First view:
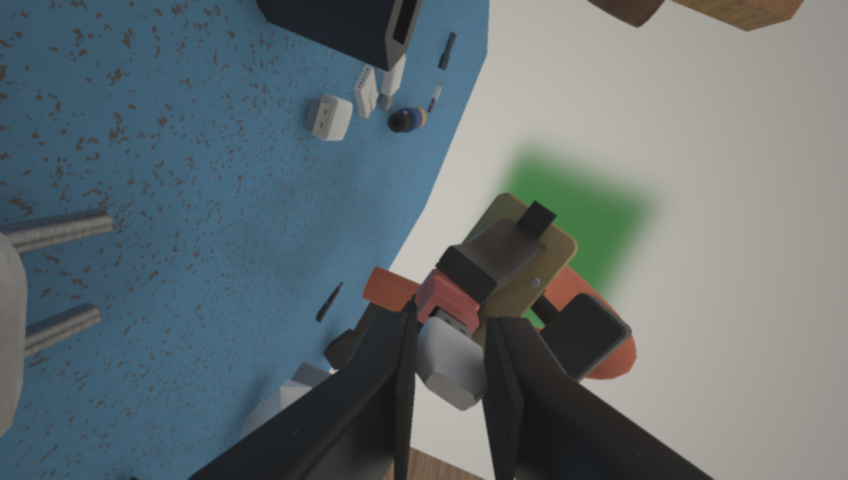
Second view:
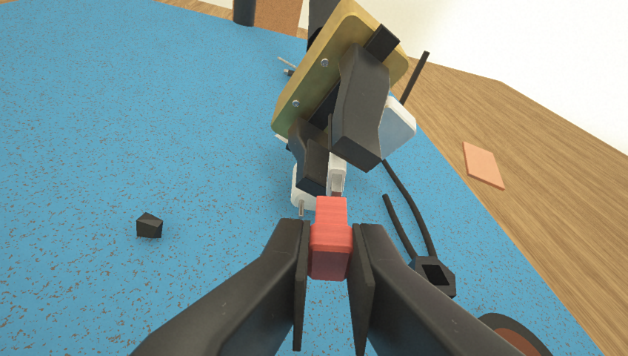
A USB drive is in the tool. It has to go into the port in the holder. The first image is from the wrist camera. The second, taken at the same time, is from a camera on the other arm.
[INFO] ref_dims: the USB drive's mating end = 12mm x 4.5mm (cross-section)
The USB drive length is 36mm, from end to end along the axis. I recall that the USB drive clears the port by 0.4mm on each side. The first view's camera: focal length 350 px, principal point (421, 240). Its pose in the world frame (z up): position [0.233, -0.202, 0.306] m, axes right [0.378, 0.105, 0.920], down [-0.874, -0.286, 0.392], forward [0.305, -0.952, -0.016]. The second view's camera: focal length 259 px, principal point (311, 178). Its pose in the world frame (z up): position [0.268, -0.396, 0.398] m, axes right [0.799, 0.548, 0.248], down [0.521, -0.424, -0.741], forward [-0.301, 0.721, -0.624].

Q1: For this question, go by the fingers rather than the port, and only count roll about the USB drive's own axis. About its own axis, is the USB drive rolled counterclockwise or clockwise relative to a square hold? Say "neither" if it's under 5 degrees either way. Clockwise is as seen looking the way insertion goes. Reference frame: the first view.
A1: Clockwise

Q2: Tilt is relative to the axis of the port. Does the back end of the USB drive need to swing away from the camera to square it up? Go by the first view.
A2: Yes

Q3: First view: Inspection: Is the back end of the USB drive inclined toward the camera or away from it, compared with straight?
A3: The back end is inclined 4° toward the camera.

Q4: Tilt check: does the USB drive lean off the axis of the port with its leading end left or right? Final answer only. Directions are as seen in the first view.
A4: Right

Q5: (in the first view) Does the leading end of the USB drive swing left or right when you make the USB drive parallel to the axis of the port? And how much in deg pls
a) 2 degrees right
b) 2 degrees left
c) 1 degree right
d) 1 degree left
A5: b

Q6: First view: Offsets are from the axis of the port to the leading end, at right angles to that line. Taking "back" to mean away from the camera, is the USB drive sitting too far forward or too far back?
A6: too far forward

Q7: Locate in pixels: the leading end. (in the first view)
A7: (451, 324)

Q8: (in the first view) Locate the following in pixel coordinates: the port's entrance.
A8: (447, 321)

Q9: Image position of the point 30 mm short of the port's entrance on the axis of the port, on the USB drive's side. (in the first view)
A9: (448, 374)

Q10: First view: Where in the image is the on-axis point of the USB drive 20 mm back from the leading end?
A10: (450, 355)

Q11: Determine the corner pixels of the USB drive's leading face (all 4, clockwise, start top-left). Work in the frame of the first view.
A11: (439, 308), (471, 329), (462, 340), (431, 319)

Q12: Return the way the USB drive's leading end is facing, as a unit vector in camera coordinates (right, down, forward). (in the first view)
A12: [0.10, -0.17, 0.98]

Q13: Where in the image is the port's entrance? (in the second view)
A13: (329, 212)

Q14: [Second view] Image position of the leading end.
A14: (335, 201)

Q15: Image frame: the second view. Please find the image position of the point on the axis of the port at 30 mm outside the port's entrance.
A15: (330, 165)

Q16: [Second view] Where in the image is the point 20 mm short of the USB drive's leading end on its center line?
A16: (336, 173)

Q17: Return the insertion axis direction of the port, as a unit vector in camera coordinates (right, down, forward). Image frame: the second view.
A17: [-0.06, 0.67, -0.74]

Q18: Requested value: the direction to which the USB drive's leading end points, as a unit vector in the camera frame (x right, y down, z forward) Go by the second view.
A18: [-0.09, 0.62, -0.78]

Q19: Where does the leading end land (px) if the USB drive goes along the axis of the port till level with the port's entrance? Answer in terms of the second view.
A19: (335, 213)

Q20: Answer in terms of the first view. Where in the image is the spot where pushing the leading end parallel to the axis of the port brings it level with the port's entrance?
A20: (451, 315)

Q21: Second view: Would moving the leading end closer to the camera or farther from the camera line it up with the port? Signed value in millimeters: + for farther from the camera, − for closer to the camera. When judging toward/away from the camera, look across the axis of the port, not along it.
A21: -0.3
